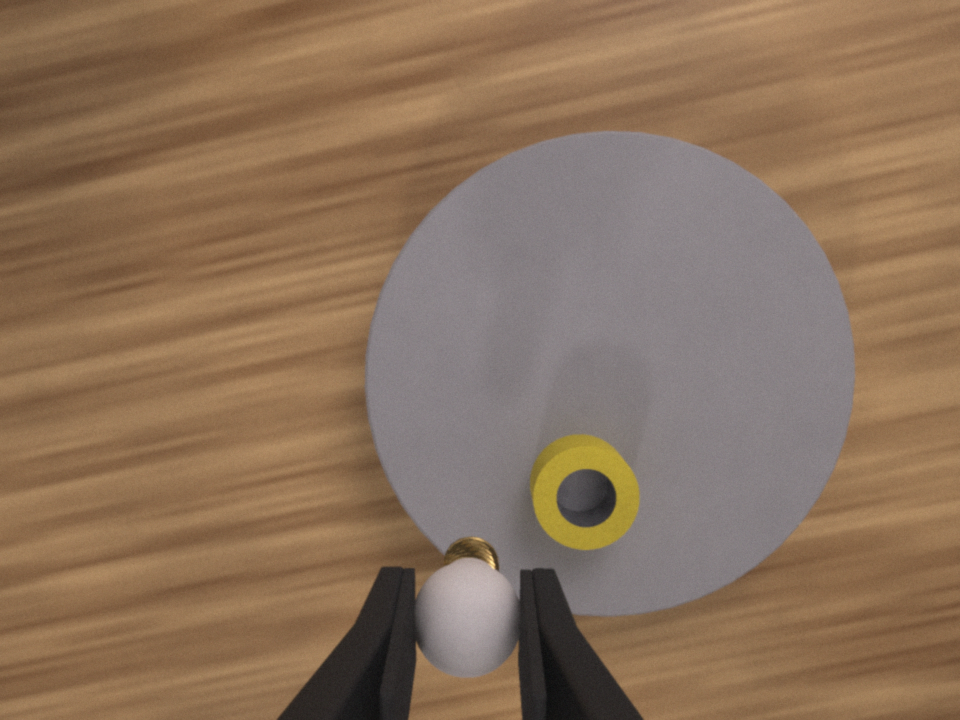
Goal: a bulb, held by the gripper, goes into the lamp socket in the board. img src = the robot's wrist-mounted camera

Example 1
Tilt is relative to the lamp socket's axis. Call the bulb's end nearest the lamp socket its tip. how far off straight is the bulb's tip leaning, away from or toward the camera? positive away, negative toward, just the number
-2°
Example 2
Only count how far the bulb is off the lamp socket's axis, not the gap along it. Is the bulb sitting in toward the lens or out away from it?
out
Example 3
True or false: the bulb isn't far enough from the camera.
False
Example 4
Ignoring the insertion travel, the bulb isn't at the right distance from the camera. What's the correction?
Bring it closer to the camera.
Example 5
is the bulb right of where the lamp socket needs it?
no
